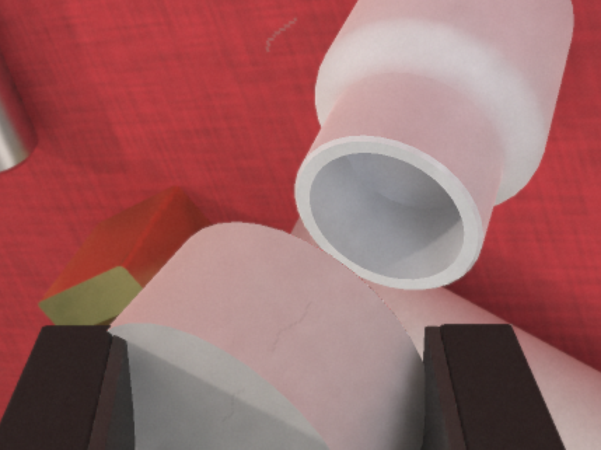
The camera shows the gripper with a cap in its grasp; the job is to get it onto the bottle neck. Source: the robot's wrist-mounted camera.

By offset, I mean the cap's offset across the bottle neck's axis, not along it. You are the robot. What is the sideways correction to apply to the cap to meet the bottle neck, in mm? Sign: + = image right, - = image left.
+3.1 mm
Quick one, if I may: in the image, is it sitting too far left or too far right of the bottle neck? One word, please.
left
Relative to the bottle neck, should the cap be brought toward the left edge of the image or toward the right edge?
It should be brought toward the right edge.
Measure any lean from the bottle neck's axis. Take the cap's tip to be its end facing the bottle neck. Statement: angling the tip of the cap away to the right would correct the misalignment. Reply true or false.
false
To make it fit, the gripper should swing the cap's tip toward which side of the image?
Left
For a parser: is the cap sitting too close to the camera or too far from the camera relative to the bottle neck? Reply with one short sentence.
It is too close to the camera.
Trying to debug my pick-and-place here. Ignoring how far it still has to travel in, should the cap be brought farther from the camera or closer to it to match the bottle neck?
Farther
